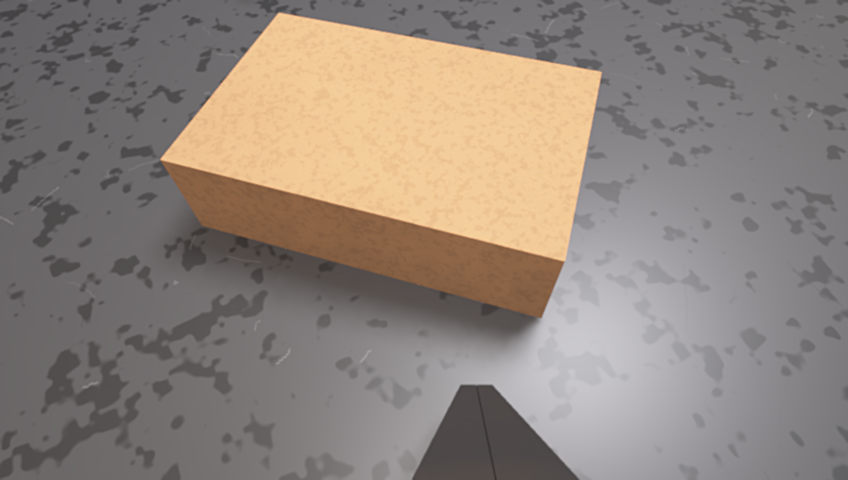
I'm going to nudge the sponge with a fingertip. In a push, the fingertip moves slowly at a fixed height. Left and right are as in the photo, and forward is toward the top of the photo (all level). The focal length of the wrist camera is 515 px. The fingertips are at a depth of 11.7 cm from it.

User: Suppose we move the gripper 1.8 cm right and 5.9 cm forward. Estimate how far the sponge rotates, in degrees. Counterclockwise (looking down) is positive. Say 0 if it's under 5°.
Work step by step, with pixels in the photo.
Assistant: The push goes from [475, 398] to [526, 195].
In the photo, it goes mostly up.
The center of mass is at [397, 150]. Projected to the push's height, it's at [397, 158].
The push's line passes right of the center of mass.
Pushing up, right of the center of mass, turns it counterclockwise.
Answer: 23

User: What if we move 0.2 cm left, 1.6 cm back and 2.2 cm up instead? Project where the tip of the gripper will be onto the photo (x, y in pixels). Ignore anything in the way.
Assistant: [476, 449]
